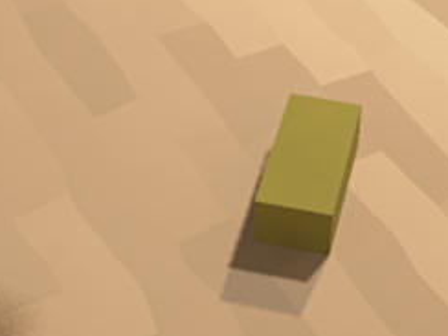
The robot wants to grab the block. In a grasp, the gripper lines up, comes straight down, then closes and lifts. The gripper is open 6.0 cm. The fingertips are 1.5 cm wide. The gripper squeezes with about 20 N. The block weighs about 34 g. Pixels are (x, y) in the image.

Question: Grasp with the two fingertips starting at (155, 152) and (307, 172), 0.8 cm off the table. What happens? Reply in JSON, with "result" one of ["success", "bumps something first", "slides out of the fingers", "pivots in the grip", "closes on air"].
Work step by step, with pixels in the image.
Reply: Way in: a finger hits the block at (314, 131).
Answer: {"result": "bumps something first"}
